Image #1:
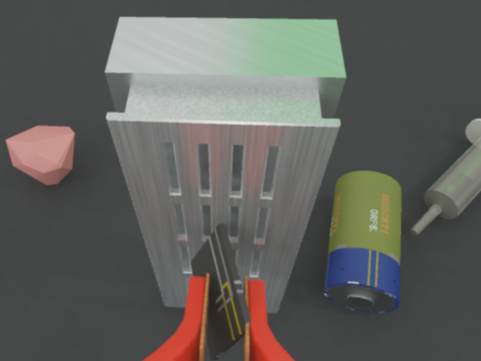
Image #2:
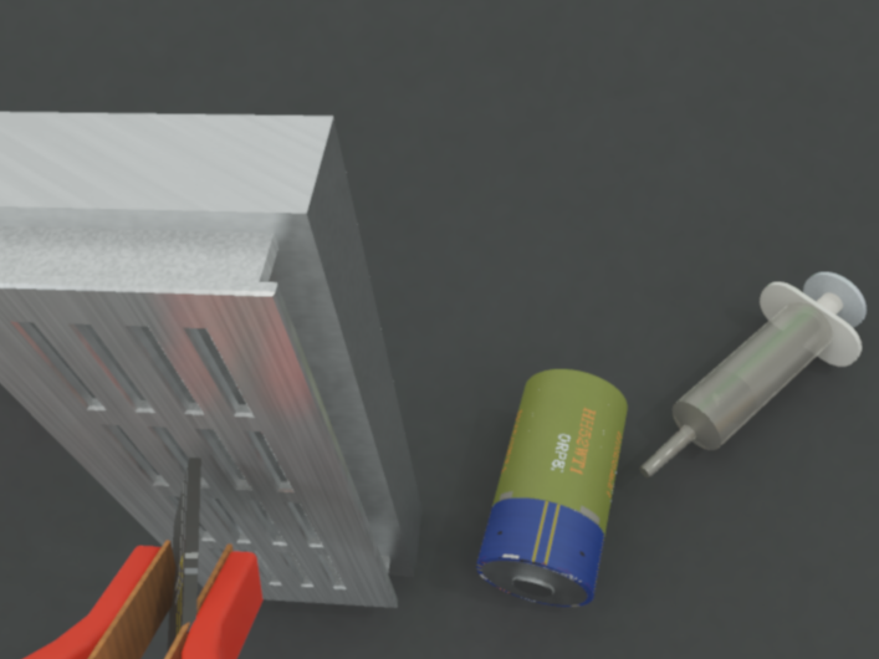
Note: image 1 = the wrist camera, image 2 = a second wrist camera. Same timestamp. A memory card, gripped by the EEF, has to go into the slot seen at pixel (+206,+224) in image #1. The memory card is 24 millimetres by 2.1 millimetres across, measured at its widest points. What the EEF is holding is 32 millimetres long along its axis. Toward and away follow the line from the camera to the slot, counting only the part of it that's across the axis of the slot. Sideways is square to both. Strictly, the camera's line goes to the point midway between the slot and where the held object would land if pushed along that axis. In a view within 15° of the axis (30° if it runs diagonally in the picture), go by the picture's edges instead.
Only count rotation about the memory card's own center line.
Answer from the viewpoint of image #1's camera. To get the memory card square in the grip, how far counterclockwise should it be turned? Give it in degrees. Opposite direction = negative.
24
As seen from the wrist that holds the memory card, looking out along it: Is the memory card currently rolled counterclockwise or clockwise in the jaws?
clockwise
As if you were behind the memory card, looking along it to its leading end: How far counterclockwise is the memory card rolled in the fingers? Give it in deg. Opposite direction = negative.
-24
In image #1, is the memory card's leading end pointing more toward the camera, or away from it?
away
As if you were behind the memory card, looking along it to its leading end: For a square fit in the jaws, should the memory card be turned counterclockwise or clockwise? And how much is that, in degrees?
counterclockwise, 24°
